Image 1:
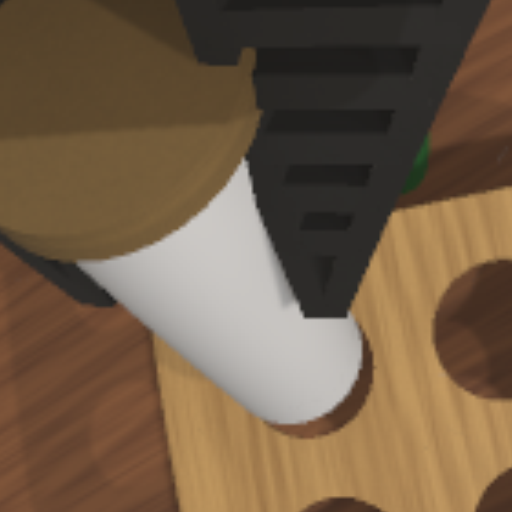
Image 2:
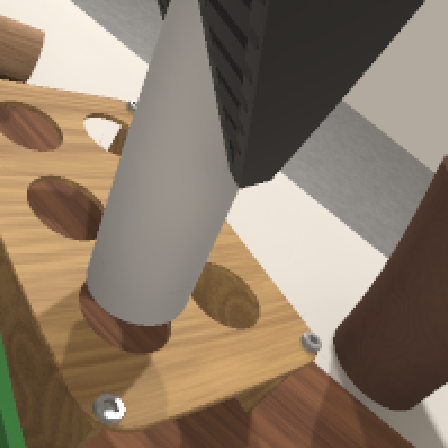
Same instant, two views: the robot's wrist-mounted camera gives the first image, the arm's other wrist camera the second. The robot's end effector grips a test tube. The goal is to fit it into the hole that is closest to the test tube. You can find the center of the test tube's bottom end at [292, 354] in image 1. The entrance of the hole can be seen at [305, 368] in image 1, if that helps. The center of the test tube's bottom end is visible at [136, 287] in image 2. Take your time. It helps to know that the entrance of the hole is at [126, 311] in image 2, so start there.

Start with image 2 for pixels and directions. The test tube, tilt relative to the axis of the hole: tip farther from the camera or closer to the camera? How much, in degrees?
Farther, 5°
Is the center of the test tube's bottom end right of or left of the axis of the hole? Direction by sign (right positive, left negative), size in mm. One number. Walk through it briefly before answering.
Tip at [136, 287], hole at [126, 311]
Gap along the axis ≈ 8.5 mm
Pushed straight in, it lands at [120, 310]
Its miss has a component of 5.5 px left
Scale that way ≈ 4.38 px/mm
Offset = 5.5 / 4.38 = 1.3 mm
Answer: -1.3
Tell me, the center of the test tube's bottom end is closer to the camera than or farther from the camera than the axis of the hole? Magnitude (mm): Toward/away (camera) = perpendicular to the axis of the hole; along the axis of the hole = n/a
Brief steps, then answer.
Image 2: tip at [136, 287], hole at [126, 311]
Image 1: tip at [292, 354], hole at [305, 368]
Let g be the gap along the axis, d the offset away from image 2's camera, and s the offset to the right in image 2
s ≈ -1.3 mm
In image 2 it looks 5.6 mm out along the axis: 0.74 g + 0.68 d = 5.6
In image 1 it looks 2.6 mm out along the axis: 0.28 g - 0.81 d + 0.51 s = 2.6
Solving: g = 8.6 mm, d = -1.1 mm
Answer: Closer, 1.1 mm
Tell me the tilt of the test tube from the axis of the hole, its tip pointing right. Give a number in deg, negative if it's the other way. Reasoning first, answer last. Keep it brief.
Tip at [136, 287]
50 mm back along its center line: [210, 89]
If it were straight, that would be at [262, 108]
The difference has a component of 51.9 px left
At about 5.66 px/mm, that's 51.9 / 5.66 = 9.2 mm
Its back end leans asin(9.2 / 50) = 11° that way, so its tip points right
Answer: 11
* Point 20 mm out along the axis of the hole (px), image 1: [268, 358]
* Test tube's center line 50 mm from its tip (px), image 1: [194, 227]
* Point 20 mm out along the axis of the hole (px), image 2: [167, 254]
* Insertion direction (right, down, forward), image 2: [-0.52, 0.78, 0.34]
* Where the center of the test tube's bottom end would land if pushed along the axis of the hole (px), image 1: [306, 358]
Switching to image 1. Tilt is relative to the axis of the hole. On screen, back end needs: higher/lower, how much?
Lower, 12°
